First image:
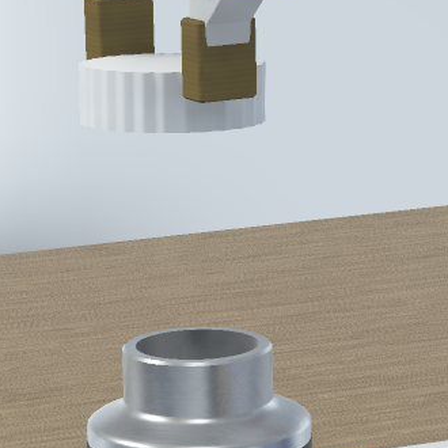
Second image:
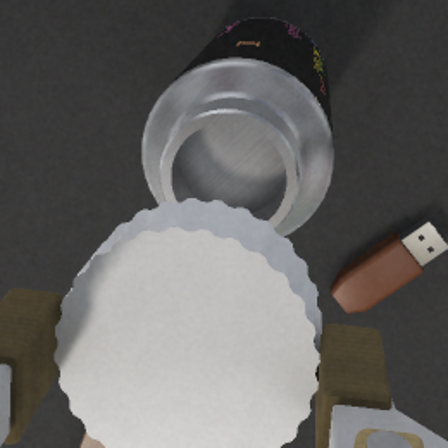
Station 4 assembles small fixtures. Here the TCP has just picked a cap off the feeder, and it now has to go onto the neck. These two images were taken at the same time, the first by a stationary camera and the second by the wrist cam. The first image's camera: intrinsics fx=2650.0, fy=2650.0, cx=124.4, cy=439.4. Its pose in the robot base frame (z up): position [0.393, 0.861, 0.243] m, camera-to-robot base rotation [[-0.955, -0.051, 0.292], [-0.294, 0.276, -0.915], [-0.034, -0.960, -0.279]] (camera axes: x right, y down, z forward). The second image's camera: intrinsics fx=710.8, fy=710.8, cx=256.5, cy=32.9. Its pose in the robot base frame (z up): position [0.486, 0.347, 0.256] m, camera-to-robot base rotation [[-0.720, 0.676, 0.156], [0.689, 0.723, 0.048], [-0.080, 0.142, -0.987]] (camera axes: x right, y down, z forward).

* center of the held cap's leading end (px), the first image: (172, 121)
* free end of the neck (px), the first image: (197, 344)
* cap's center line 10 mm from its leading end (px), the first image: (172, 68)
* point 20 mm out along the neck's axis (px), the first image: (194, 245)
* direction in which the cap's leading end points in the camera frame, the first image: [0.01, 0.97, 0.24]
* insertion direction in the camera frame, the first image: [0.03, 0.96, 0.28]
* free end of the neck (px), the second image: (228, 179)
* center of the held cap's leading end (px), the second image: (199, 315)
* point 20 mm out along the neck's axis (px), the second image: (215, 216)
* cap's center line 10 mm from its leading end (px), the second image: (186, 352)
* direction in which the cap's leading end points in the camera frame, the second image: [0.10, -0.11, 0.99]
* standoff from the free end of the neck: 0.045 m
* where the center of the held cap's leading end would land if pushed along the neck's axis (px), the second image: (234, 200)
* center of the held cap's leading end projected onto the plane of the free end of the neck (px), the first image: (179, 348)
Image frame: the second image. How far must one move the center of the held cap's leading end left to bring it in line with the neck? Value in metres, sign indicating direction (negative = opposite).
0.003
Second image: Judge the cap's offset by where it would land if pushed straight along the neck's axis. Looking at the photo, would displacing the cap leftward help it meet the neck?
Yes
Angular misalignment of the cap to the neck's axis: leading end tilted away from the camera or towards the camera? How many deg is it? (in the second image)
away, 1.6 degrees
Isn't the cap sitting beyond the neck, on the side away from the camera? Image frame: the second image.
Yes
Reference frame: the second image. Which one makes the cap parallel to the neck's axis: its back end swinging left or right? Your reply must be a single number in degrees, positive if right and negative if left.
1.9
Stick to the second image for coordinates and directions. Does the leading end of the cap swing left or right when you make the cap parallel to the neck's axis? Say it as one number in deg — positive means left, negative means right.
1.9
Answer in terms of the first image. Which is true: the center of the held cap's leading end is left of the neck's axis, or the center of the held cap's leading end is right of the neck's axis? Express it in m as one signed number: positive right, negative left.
-0.004
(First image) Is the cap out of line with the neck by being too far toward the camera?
Yes
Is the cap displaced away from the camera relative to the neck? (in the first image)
No
